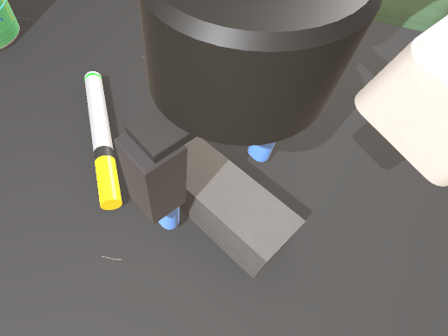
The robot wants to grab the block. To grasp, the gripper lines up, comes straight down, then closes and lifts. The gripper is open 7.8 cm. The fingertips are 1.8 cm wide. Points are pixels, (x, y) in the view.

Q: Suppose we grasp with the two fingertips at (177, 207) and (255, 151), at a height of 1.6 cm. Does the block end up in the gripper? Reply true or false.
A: true
